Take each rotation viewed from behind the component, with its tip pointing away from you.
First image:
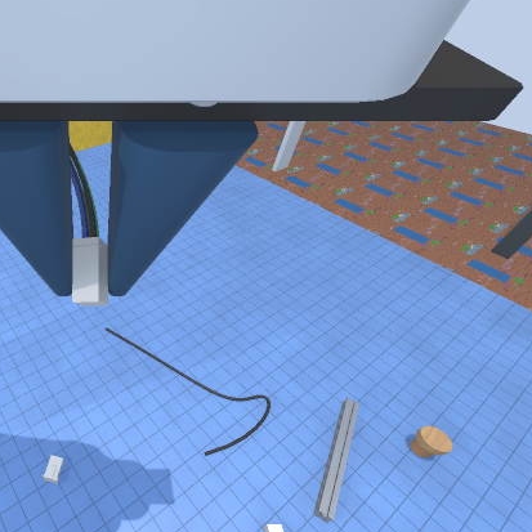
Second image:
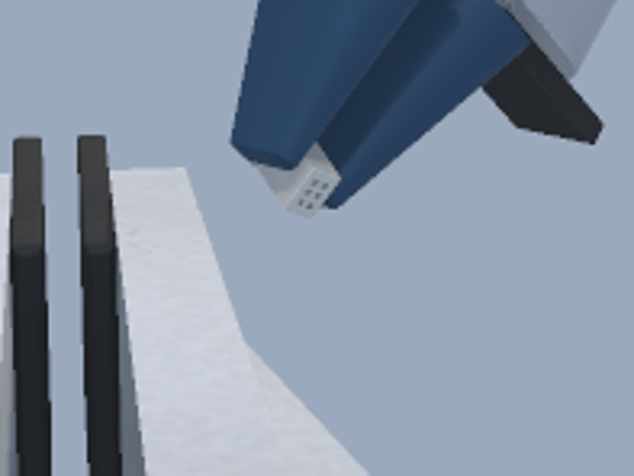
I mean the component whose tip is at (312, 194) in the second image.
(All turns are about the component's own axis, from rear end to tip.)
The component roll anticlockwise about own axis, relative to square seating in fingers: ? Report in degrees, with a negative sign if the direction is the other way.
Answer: -18
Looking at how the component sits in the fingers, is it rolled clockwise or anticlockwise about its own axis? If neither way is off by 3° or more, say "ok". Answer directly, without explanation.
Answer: clockwise
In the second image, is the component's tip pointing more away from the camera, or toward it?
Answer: toward
